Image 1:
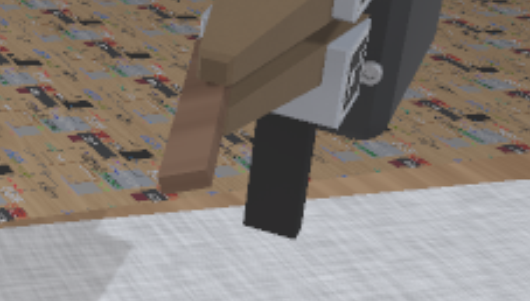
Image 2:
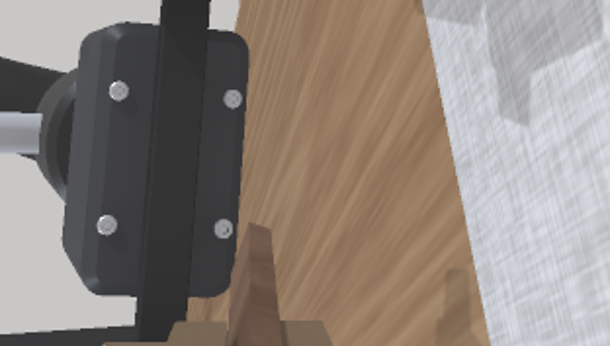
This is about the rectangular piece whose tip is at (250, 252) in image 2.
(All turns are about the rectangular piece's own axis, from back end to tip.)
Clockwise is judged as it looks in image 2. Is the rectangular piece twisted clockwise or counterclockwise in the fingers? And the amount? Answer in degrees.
19° clockwise
